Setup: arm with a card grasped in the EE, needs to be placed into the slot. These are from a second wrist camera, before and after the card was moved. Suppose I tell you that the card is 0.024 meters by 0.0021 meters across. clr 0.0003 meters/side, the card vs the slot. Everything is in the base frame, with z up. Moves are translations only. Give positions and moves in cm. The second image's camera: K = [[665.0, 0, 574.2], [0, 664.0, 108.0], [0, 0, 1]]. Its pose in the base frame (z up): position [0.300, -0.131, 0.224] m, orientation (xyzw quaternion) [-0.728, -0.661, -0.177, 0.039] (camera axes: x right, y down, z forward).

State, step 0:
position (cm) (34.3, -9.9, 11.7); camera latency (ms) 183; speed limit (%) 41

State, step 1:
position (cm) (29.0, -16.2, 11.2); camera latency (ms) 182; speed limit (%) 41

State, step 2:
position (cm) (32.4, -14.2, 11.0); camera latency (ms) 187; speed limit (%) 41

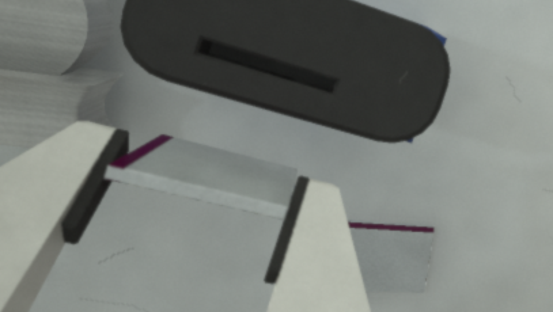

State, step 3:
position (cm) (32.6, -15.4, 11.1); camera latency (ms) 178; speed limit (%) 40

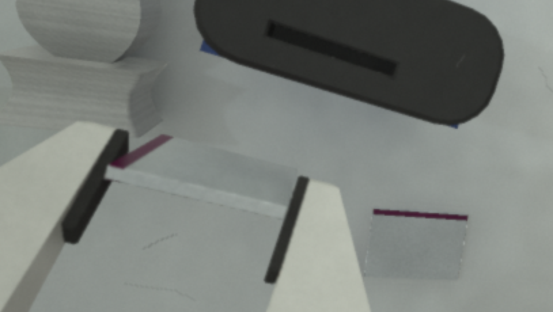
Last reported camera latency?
178 ms
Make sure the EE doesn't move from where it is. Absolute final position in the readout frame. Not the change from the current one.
(32.6, -15.4, 11.1)
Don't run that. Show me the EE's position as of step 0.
(34.3, -9.9, 11.7)
